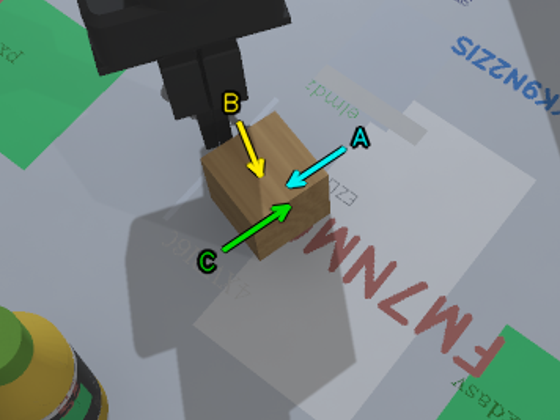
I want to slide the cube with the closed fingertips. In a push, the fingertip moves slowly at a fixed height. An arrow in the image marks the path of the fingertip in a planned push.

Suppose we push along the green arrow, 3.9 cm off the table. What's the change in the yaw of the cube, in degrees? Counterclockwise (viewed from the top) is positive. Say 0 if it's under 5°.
38
